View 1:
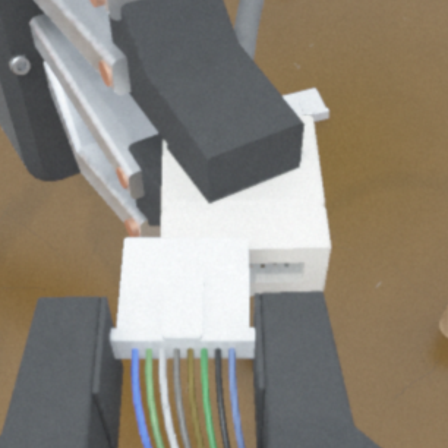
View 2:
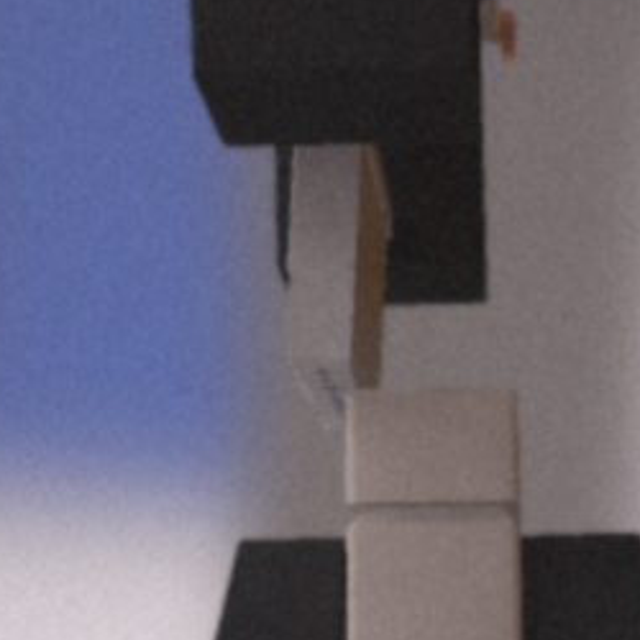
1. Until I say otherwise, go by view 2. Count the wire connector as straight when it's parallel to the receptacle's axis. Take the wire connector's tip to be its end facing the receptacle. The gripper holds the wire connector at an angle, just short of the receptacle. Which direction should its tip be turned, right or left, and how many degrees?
Right, 3 degrees
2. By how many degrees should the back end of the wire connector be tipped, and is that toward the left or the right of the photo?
3°, toward the left.
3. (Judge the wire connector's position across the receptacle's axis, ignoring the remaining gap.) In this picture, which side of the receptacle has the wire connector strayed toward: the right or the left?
It has strayed toward the left.
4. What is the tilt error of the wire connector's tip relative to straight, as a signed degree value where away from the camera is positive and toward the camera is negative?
+2°
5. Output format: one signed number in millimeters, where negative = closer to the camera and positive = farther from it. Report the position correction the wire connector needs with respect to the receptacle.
8
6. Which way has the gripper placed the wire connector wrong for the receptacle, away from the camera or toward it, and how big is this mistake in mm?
Toward the camera, 8 mm.
